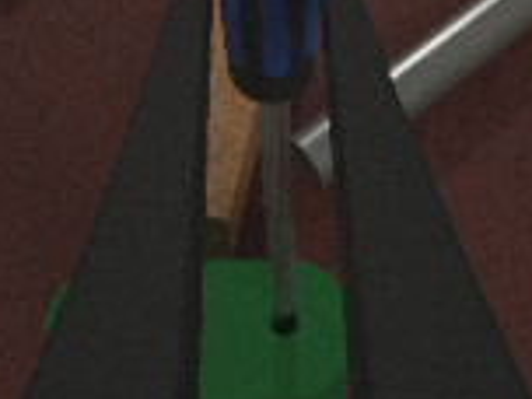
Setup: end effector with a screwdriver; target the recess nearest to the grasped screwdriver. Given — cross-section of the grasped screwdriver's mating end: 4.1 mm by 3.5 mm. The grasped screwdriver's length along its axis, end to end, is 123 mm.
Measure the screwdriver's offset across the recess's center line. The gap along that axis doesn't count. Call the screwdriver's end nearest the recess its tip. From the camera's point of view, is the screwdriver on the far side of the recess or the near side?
The far side
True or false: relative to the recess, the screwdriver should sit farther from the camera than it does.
False
